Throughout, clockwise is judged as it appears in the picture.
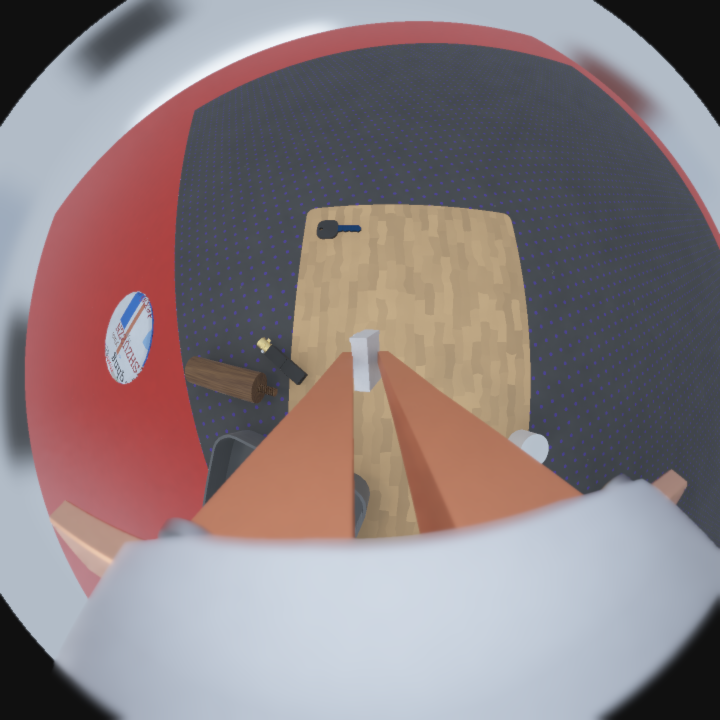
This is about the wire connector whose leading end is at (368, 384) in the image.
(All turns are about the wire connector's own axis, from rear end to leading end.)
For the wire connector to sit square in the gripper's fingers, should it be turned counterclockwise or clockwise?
counterclockwise
